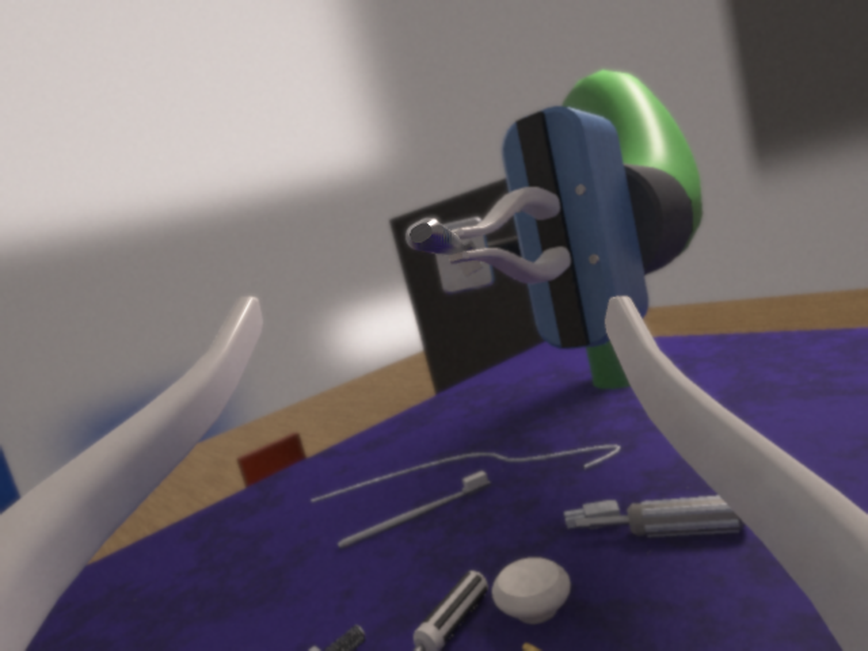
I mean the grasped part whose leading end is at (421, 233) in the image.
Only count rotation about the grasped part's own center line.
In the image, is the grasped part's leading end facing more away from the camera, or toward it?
toward
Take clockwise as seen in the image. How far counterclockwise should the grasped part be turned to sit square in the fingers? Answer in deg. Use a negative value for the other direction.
-16
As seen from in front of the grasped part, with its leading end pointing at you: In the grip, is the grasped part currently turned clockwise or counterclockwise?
counterclockwise
